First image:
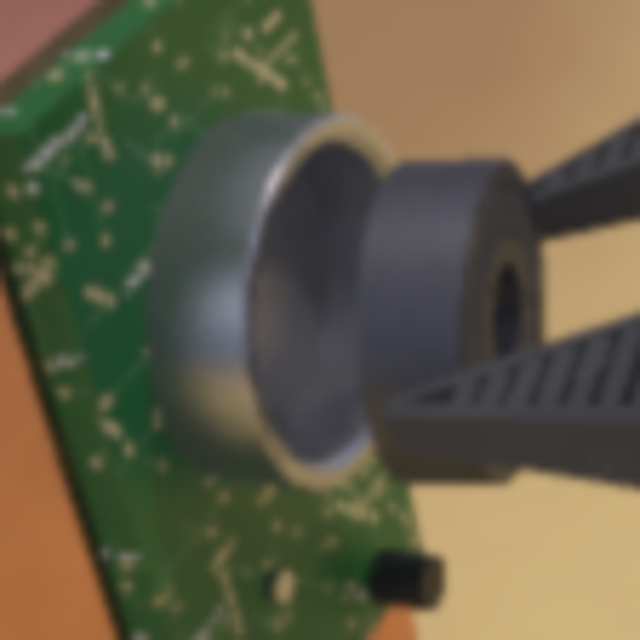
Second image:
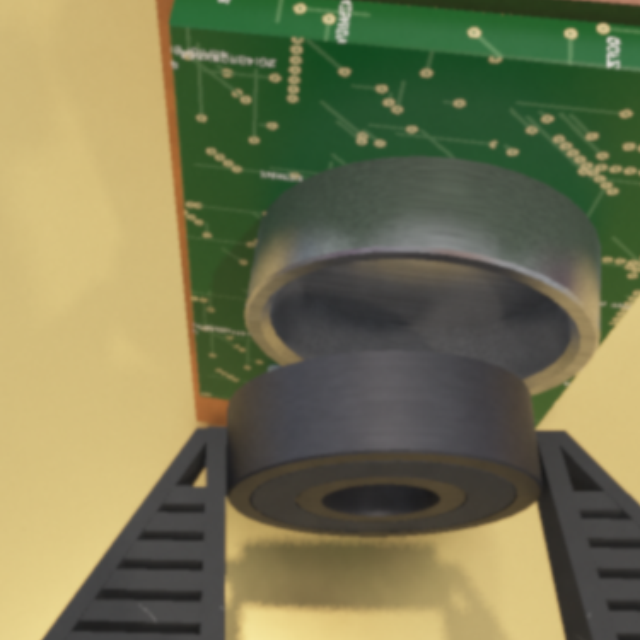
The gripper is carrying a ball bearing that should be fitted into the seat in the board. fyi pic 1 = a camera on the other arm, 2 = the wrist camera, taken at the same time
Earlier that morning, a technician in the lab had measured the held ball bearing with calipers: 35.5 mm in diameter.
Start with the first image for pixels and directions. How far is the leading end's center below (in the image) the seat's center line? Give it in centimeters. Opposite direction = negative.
0.15

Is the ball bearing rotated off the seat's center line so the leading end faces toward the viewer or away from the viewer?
toward

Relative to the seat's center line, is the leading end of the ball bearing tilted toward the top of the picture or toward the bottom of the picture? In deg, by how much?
down, 4.2 degrees

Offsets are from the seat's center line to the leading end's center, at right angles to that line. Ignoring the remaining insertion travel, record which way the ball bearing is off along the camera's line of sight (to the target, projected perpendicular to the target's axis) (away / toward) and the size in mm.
Toward, 3.6 mm

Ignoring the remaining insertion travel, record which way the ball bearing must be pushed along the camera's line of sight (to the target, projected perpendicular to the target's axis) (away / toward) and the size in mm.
Away, 3.6 mm
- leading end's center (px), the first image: (409, 322)
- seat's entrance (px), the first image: (338, 303)
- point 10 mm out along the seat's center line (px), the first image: (419, 309)
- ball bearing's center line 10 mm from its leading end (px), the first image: (498, 322)
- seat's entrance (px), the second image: (413, 339)
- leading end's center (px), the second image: (374, 410)
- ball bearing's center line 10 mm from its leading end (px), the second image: (379, 491)
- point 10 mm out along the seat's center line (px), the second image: (406, 413)
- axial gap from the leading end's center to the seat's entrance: 1.06 cm
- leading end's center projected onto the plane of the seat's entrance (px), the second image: (383, 332)
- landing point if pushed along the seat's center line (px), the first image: (323, 315)
